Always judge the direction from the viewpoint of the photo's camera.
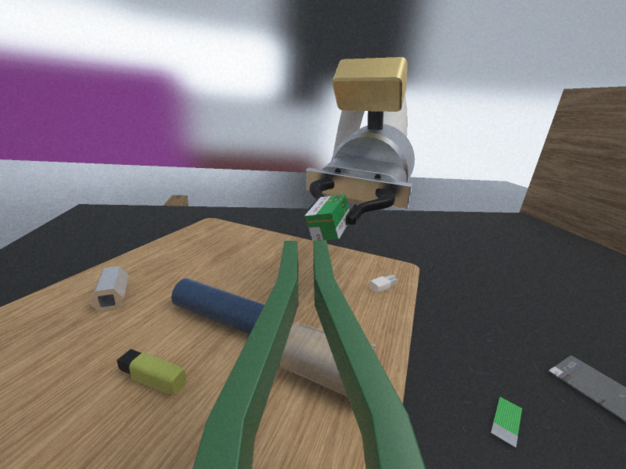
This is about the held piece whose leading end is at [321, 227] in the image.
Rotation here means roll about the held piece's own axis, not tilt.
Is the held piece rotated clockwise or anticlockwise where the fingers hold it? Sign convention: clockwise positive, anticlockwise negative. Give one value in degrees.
-17

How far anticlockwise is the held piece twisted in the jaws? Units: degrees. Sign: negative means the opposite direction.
+17
